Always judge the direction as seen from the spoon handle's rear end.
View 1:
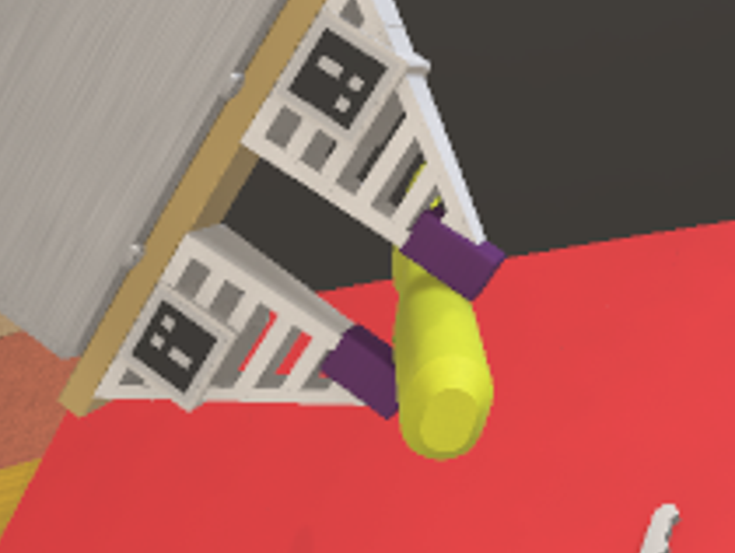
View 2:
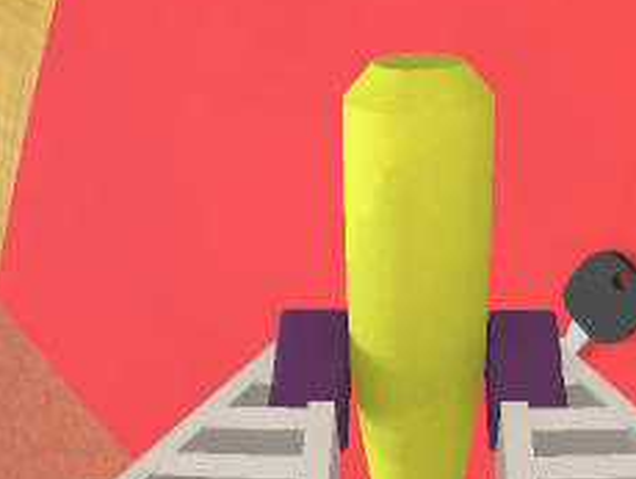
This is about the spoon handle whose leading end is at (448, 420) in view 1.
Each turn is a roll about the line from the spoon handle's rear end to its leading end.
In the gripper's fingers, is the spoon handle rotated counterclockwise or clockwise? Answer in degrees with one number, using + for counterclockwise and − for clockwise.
-16.4
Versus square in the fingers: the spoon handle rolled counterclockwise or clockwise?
clockwise
